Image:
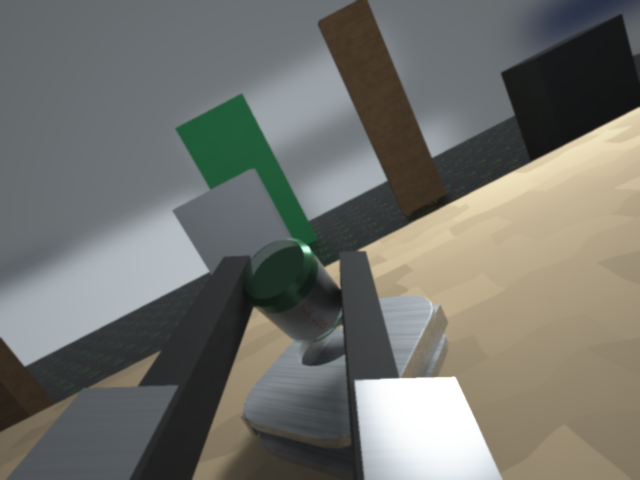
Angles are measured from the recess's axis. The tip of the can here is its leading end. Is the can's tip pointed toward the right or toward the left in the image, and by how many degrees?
Toward the right, 9°
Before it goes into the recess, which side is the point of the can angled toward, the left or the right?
It's angled toward the right.
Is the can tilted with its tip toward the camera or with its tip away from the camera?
It's tilted 29° with its tip away from the camera.
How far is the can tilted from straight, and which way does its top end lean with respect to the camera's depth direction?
29 degrees, top end toward the camera
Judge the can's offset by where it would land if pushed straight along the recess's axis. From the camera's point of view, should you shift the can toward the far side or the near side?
The far side
